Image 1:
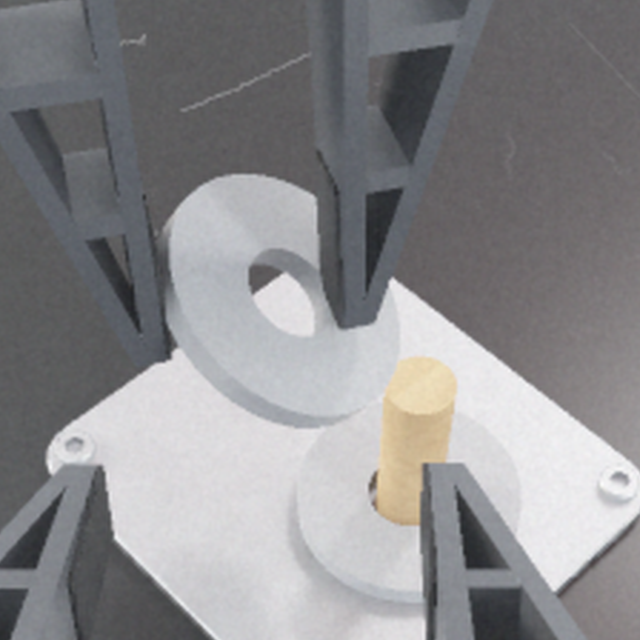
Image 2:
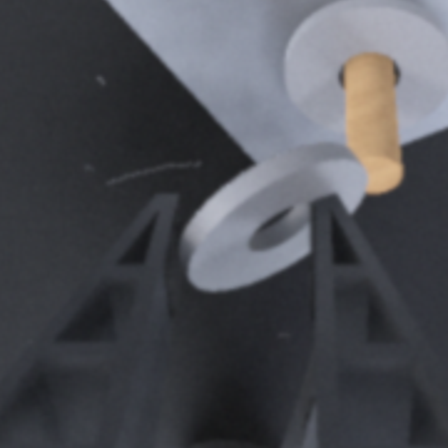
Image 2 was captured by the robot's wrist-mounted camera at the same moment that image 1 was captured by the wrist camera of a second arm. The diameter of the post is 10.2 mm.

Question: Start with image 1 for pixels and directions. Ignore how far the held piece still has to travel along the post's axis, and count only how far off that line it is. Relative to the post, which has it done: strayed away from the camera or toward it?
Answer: away

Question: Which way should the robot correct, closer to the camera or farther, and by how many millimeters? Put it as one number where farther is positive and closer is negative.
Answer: -1 mm

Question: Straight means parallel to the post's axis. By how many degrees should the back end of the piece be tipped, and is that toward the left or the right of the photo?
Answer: 34°, toward the left.

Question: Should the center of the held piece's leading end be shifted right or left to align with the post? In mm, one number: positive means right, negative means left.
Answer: 20

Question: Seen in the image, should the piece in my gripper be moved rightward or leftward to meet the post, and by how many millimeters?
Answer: Rightward, 20 mm

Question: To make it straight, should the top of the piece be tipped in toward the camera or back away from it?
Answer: It should be tipped 4 degrees back away from the camera.
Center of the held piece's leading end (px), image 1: (274, 307)
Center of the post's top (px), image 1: (421, 384)
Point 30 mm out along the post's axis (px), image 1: (437, 235)
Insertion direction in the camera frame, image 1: [0.01, 0.55, 0.84]
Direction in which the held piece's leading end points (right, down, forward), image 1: [-0.55, 0.39, 0.74]
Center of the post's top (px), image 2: (374, 175)
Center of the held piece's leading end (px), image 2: (268, 210)
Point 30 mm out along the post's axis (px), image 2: (382, 308)
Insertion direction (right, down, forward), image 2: [0.03, -0.76, 0.65]
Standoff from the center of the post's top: 14 mm
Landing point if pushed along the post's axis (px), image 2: (271, 150)
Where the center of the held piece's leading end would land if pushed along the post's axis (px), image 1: (276, 372)
